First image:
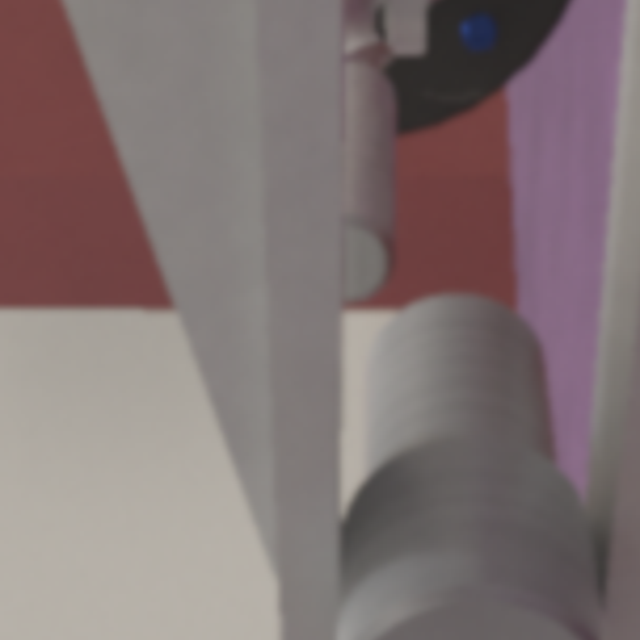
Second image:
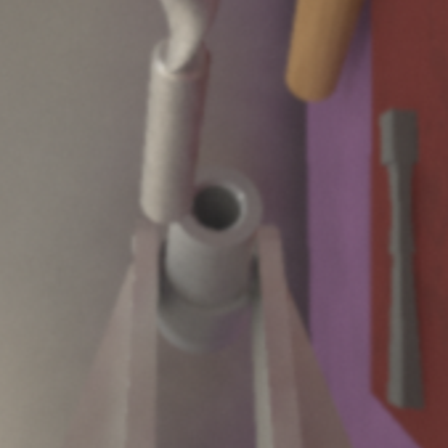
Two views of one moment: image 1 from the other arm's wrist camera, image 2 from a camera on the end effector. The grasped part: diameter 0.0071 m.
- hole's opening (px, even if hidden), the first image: (455, 374)
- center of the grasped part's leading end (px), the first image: (347, 263)
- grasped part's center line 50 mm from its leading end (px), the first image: (356, 34)
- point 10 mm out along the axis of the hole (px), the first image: (451, 304)
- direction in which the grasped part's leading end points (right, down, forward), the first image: [-0.02, 0.64, -0.77]
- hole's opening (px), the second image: (217, 205)
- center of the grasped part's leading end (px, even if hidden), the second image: (166, 204)
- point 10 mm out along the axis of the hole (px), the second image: (223, 170)
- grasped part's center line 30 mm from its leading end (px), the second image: (180, 70)
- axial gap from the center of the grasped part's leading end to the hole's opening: 0.008 m
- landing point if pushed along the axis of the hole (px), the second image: (163, 231)
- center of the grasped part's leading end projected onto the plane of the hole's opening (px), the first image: (346, 318)
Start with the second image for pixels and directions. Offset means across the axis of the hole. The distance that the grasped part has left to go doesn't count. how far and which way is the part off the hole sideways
7 mm left
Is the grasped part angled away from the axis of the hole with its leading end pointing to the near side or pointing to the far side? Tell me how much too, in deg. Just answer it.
near side, 4 deg
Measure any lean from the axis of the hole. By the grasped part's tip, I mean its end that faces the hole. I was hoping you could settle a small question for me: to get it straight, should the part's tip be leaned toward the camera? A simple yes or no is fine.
No
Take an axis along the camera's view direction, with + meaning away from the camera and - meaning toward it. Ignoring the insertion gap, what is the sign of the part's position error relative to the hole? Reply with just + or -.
-
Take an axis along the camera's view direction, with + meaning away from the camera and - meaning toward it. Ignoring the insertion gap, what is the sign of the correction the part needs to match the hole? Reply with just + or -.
+
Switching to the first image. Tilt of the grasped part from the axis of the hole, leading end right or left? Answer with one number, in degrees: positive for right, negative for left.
0
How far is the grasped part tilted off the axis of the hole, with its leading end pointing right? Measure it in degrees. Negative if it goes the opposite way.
0
